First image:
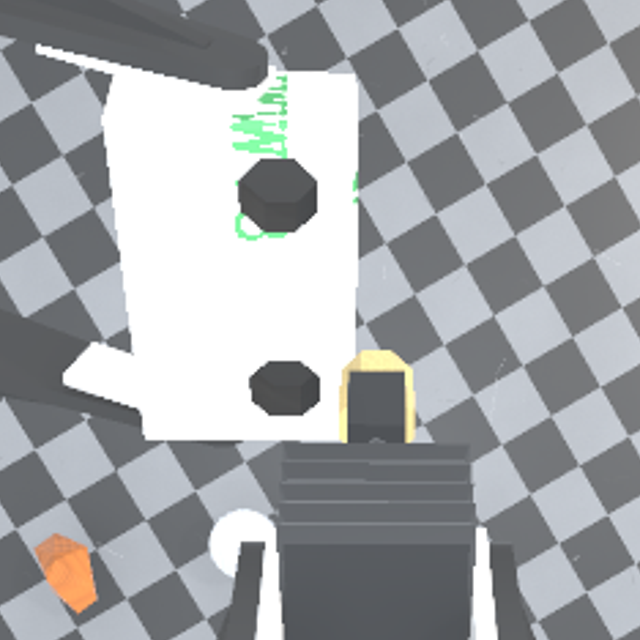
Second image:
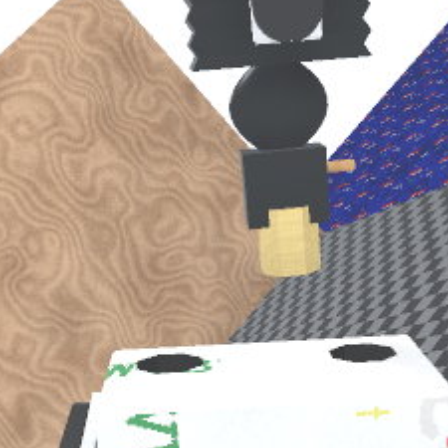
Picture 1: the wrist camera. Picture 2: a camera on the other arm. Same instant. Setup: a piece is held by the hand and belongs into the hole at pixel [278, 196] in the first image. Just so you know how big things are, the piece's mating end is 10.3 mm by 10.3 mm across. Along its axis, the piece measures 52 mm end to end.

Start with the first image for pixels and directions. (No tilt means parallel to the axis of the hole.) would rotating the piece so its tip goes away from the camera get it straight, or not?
no
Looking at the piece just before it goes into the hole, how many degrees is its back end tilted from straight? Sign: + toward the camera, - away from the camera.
+3°
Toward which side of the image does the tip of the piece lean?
Right
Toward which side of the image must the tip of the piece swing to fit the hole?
Left
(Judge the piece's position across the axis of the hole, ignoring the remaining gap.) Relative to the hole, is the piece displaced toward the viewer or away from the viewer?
Away from the viewer
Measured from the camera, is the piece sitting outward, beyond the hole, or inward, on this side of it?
Outward
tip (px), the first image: x=376, y=379
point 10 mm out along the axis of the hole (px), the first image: x=276, y=233
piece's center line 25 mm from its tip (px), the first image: x=376, y=486
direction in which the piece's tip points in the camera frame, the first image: [-0.02, -0.66, 0.75]
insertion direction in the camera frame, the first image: [-0.05, -0.70, 0.71]
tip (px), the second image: x=290, y=269
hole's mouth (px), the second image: x=169, y=363
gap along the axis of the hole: 12 mm
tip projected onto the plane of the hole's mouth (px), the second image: x=292, y=335
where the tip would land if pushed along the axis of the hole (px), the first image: x=374, y=331
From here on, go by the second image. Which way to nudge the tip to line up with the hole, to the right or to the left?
left
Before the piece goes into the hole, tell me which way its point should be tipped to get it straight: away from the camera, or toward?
Toward
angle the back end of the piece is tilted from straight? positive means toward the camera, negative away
+2°
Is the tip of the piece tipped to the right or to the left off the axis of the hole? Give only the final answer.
right
